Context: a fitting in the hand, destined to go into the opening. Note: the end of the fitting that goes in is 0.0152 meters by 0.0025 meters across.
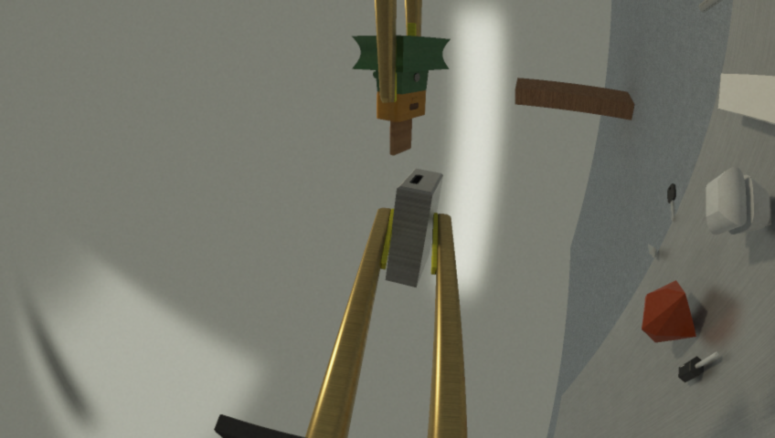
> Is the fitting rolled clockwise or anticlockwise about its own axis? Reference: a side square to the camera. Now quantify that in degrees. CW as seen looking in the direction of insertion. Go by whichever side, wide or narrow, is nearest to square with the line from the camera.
35.4 degrees clockwise
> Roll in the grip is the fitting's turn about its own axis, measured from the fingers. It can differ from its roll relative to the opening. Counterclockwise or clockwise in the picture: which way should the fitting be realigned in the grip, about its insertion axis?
counterclockwise
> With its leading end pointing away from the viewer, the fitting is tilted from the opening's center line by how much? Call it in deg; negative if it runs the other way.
6.5
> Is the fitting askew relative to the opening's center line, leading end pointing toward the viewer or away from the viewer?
Away
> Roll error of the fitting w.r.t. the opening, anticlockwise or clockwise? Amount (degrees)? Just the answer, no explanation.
21.4 degrees clockwise
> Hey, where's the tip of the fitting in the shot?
x=400, y=151
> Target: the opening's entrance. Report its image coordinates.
x=416, y=179
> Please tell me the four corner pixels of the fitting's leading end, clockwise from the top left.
x=389, y=154, x=407, y=147, x=411, y=148, x=393, y=155
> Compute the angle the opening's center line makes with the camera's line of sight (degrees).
73.7
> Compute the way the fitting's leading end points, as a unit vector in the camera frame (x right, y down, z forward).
[-0.01, 0.87, 0.50]
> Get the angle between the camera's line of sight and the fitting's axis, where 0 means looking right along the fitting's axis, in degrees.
71.6
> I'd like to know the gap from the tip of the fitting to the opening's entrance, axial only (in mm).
12
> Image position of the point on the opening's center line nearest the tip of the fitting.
x=420, y=154
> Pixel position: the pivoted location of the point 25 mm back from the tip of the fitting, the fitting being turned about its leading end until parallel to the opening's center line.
x=406, y=100
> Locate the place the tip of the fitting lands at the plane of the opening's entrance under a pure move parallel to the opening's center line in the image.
x=397, y=175
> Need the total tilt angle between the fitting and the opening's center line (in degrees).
8.1
